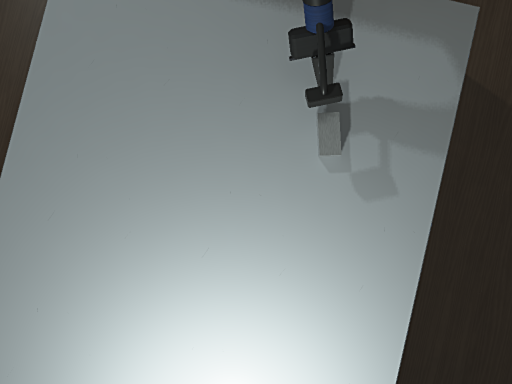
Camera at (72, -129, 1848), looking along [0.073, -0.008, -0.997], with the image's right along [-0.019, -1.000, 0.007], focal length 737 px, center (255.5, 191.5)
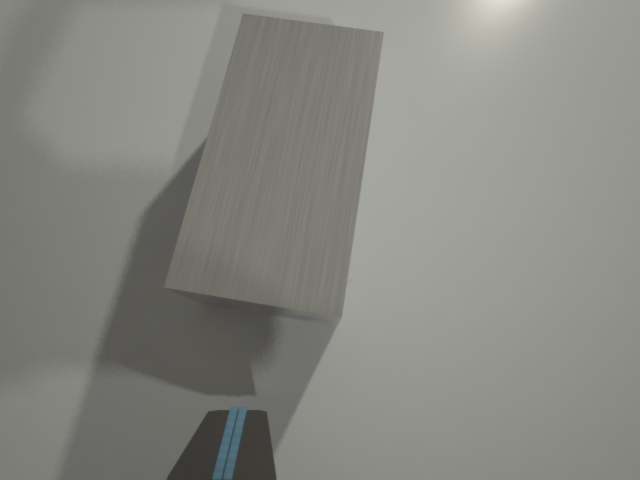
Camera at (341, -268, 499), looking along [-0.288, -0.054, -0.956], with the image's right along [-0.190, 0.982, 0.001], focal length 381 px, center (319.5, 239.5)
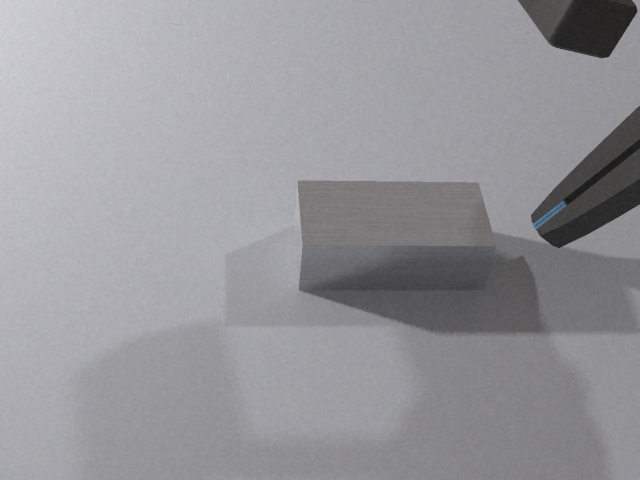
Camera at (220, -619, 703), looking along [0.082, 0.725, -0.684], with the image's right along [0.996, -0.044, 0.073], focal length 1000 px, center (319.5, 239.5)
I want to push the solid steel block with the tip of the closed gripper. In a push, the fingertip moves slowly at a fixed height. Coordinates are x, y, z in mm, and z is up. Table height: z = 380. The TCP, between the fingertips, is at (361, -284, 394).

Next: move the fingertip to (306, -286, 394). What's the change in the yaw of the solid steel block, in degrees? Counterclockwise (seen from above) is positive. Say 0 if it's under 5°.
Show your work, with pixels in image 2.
The push goes from (241, 426) to (280, 222).
In image 2, it goes mostly up.
The center of mass is at (289, 170).
The push's line passes through the center of mass.
Pushing up, through the center of mass, slides it with almost no turn.
Answer: 0

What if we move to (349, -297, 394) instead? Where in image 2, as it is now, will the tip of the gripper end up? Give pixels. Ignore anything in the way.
(206, 365)

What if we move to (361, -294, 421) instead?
(162, 440)
